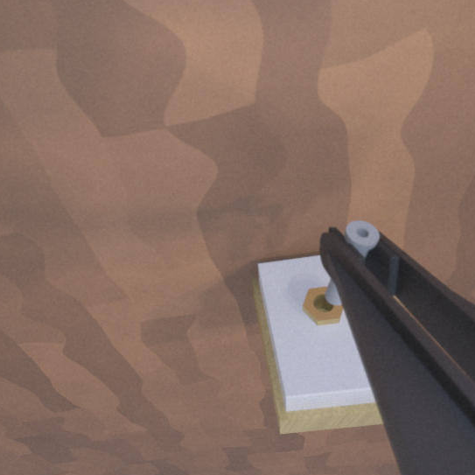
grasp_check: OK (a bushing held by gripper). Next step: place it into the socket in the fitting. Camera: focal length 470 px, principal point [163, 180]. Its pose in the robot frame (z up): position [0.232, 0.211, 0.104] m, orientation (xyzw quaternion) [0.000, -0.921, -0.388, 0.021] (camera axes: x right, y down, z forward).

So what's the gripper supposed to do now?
Tilt the bushing's rear end 7.9° left and 3.3° towards the camera, pivoting on its tip. Move the bushing 3.2 mm left and 4.7 mm away from the camera. Then push it straight in.

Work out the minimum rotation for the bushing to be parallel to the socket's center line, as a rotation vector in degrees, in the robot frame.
[0, 0, 9]

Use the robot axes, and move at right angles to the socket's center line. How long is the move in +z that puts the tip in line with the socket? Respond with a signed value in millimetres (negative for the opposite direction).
-5.5

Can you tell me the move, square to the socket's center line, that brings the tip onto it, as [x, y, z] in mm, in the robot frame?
[1.2, 0.2, -5.5]

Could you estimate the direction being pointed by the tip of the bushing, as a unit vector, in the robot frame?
[-0.05, 1.00, 0.00]
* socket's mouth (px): [323, 303]
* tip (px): [334, 296]
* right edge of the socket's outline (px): [334, 305]
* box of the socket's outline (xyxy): [313, 294, 334, 312]
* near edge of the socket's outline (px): [322, 311]
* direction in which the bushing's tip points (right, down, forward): [0.04, 0.70, 0.71]
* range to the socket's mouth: 17.5 cm
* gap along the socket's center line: 13.8 mm
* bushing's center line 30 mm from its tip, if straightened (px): [343, 239]
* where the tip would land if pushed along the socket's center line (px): [331, 317]
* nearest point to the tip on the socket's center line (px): [326, 281]
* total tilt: 8.6°
